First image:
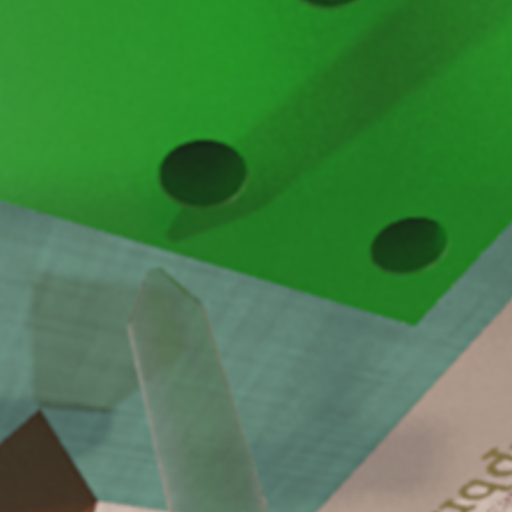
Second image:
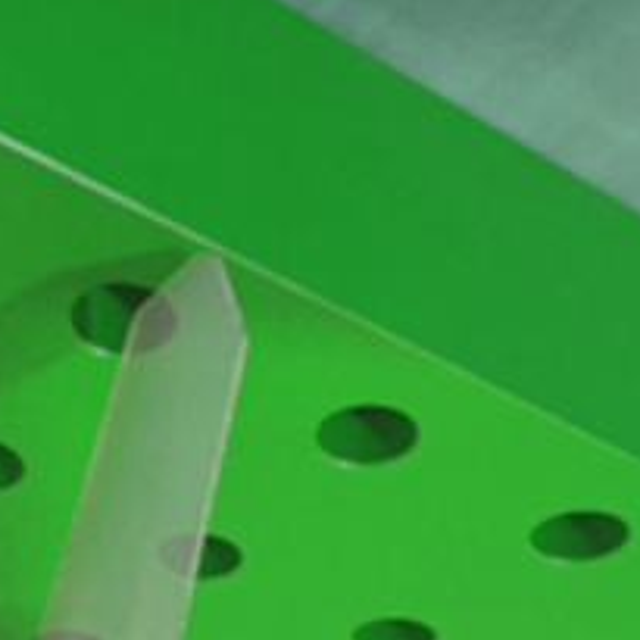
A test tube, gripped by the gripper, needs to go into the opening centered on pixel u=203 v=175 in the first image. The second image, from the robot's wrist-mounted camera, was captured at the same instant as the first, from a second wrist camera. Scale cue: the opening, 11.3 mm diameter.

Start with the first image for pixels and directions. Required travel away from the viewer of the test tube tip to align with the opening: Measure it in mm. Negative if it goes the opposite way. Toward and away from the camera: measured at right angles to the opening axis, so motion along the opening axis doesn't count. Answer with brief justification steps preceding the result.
The first image: tip at [155, 273], opening at [203, 175]
The second image: tip at [208, 262], opening at [122, 321]
Let g be the gap along the axis, d the offset away from the first image's camera, and s the offset to the right in the first image
s ≈ -7.1 mm
In the first image it looks 12.8 mm out along the axis: 0.64 g + 0.77 d + 0.03 s = 12.8
In the second image it looks -6.3 mm out along the axis: 0.74 g - 0.67 d - 0.03 s = -6.3
Solving: g = 3.7 mm, d = 13.8 mm
Answer: -13.8
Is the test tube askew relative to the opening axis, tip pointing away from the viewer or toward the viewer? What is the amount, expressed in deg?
Away, 2°
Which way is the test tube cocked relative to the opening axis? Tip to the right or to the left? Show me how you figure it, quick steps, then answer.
Tip at [155, 273]
30 mm back along its center line: [201, 448]
If it were straight, that would be at [160, 458]
The difference has a component of 42.1 px to the right
At about 8.73 px/mm, that's 42.1 / 8.73 = 4.8 mm
Its back end leans asin(4.8 / 30) = 9° that way, so its tip points to the left
Answer: Left
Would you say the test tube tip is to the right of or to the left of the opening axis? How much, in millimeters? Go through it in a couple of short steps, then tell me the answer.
Tip at [155, 273], opening at [203, 175]
Gap along the axis ≈ 3.8 mm
Pushed straight in, it lands at [154, 254]
Its miss has a component of 52.9 px to the left
Scale that way ≈ 7.49 px/mm
Offset = 52.9 / 7.49 = 7.1 mm
Answer: Left, 7.1 mm
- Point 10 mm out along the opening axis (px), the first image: [207, 228]
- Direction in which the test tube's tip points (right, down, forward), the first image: [-0.27, -0.69, 0.67]
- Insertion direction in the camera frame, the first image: [-0.11, -0.73, 0.67]
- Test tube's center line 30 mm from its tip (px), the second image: [140, 521]
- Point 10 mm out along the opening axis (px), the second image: [116, 394]
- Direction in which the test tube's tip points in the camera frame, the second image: [0.27, -0.75, 0.61]
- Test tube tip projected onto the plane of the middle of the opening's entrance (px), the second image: [208, 235]
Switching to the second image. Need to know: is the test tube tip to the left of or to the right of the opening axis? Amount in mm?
Right, 8.2 mm
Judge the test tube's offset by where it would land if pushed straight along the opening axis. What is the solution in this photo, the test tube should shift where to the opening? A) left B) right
A
